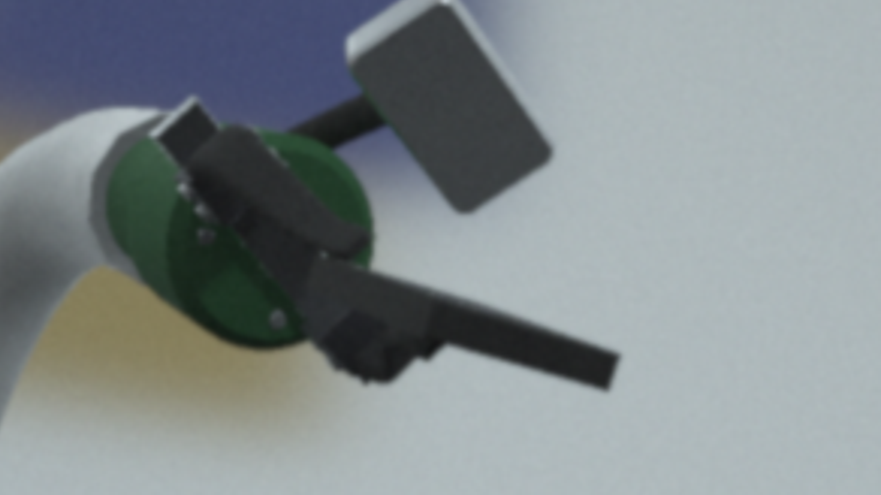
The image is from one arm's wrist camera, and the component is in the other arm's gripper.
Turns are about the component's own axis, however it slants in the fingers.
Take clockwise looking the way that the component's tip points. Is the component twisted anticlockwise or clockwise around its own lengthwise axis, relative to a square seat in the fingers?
Clockwise
